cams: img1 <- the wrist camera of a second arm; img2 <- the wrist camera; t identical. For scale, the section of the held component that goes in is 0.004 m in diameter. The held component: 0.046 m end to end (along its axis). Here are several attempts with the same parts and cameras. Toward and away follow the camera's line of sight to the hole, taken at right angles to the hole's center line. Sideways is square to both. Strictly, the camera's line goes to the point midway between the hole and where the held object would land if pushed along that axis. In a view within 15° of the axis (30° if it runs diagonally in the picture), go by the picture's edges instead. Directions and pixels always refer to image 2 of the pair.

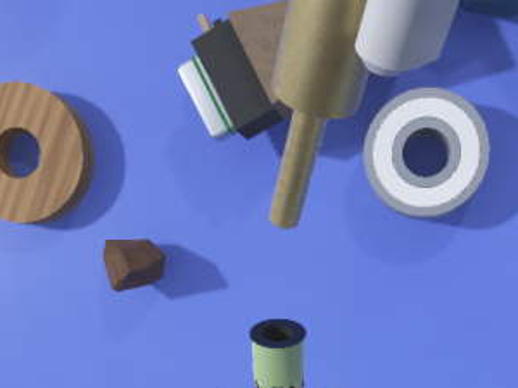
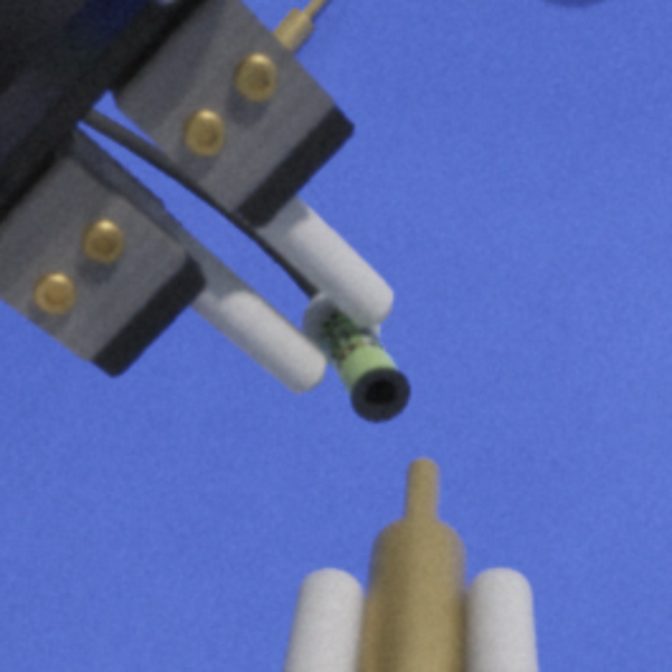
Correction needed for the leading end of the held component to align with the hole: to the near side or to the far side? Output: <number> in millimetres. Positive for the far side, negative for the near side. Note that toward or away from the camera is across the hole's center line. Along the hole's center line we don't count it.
-2.9

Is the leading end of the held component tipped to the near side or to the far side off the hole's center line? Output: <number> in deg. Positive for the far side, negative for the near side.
+9

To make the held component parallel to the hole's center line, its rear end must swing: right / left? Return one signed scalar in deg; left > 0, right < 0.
-16
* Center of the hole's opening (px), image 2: [380, 394]

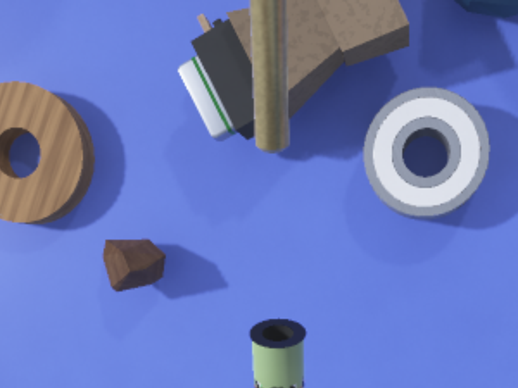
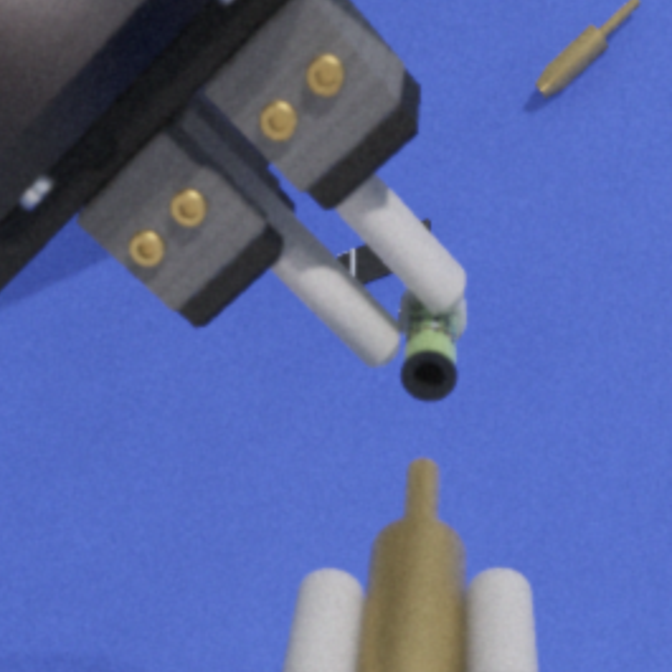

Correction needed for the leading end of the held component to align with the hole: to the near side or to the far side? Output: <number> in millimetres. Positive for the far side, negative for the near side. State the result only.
0.0

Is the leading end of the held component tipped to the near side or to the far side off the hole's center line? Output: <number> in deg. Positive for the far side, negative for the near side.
0

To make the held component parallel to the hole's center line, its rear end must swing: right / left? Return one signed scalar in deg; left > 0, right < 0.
0
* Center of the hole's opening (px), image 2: [428, 376]

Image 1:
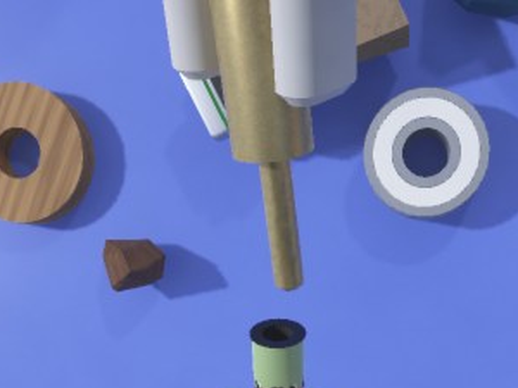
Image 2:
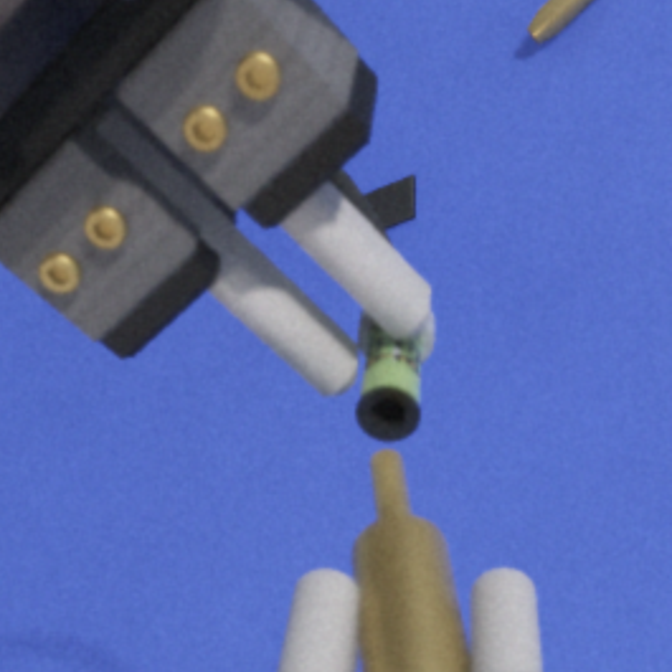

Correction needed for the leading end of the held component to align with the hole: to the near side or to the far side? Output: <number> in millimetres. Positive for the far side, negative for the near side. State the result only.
-2.6

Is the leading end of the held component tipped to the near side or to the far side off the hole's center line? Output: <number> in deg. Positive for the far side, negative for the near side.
+1

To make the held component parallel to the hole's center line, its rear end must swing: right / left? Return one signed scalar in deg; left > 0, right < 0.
+8
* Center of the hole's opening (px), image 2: [388, 414]

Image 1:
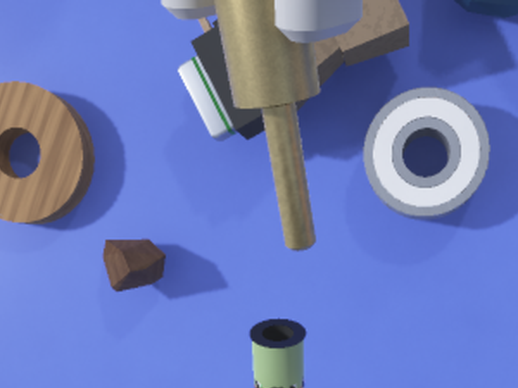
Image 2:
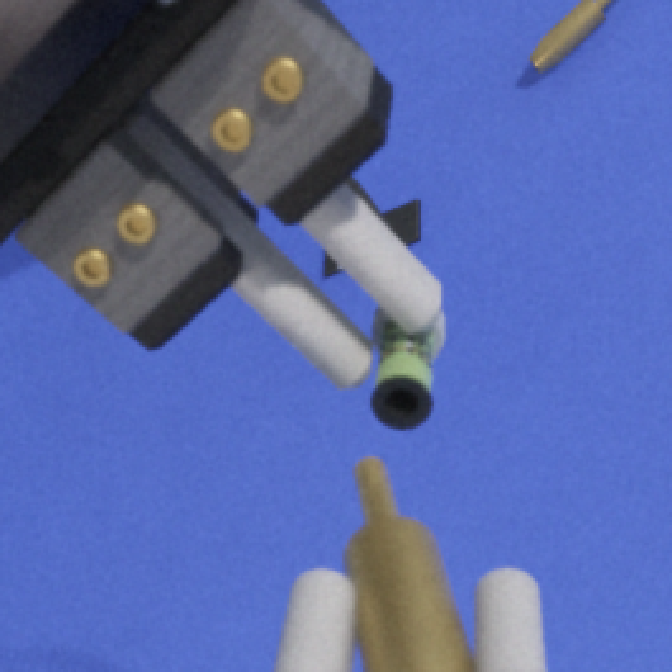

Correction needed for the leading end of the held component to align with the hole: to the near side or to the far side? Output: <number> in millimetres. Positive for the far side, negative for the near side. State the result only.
-1.8

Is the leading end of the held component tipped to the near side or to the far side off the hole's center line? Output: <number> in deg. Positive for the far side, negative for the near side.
+2

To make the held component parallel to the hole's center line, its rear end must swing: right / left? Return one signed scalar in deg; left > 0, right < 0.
+11
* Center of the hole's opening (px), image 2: [401, 403]

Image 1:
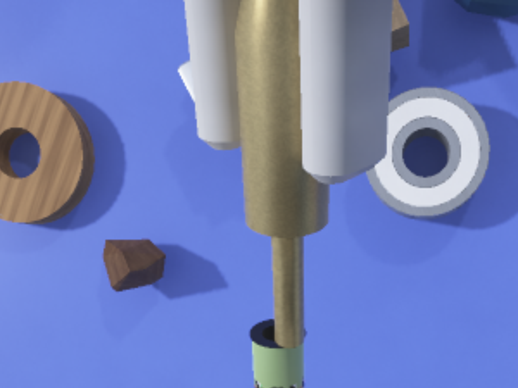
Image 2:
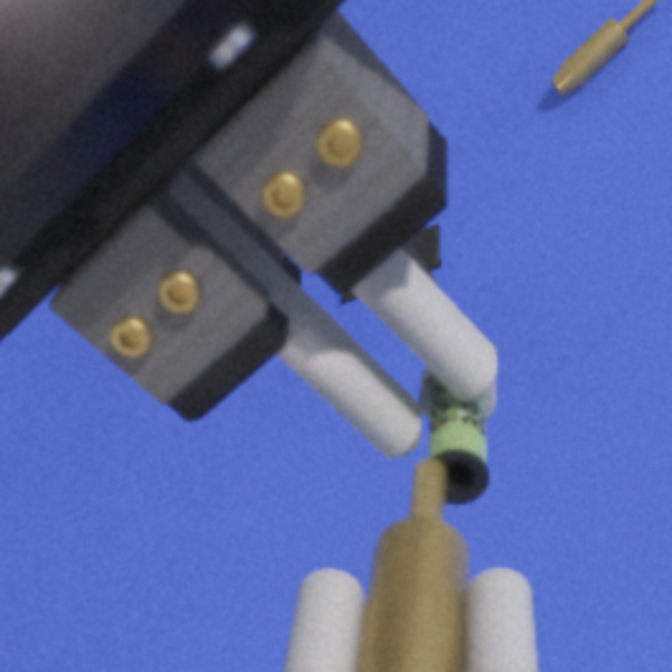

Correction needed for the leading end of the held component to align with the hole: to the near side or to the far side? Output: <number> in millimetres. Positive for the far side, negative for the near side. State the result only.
+0.9

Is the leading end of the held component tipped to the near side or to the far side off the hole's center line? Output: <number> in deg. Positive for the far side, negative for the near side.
+2

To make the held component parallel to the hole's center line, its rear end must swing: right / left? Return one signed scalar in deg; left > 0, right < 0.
-1
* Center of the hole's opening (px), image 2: [456, 477]

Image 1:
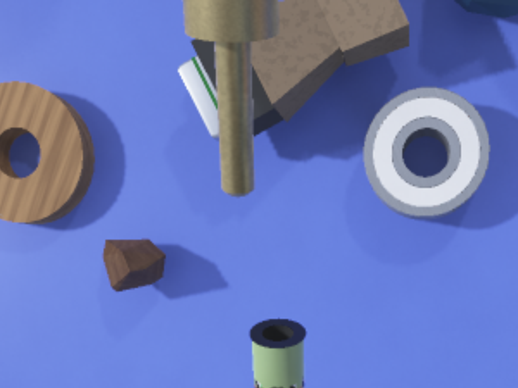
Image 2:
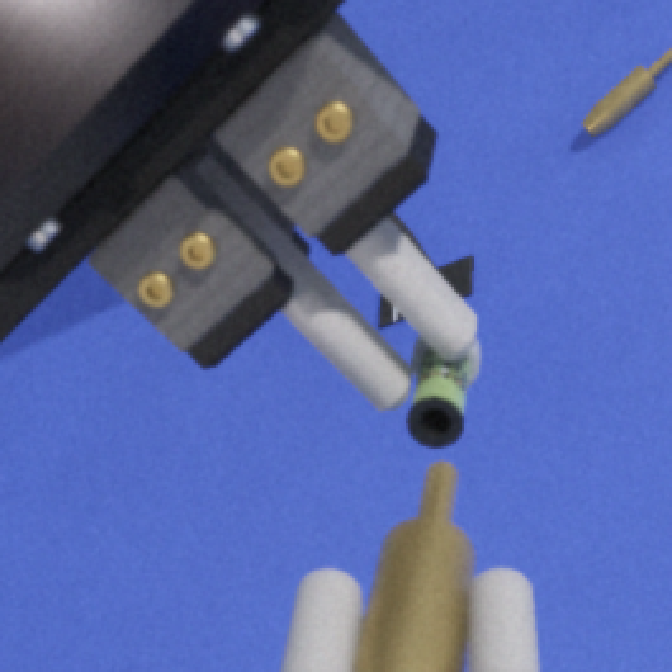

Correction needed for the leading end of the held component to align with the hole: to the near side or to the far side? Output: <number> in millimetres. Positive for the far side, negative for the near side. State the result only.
+3.9

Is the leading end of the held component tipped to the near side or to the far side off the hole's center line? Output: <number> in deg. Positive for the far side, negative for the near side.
-1

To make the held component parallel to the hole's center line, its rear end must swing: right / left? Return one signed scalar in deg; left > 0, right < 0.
-1
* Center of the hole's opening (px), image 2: [435, 422]
